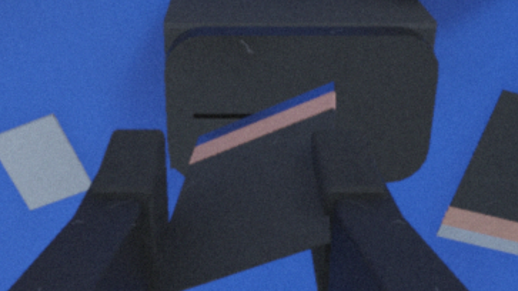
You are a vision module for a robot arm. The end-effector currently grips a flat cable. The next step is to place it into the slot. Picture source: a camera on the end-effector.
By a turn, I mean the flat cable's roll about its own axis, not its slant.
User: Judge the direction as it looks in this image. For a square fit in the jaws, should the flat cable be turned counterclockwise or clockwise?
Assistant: Clockwise
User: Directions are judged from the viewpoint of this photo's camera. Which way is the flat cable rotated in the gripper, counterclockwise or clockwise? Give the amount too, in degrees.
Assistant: Counterclockwise, 28.0°
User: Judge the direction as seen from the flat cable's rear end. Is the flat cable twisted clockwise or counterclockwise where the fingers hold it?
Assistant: Counterclockwise
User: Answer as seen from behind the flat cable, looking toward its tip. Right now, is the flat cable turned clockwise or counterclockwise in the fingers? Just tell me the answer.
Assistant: Counterclockwise
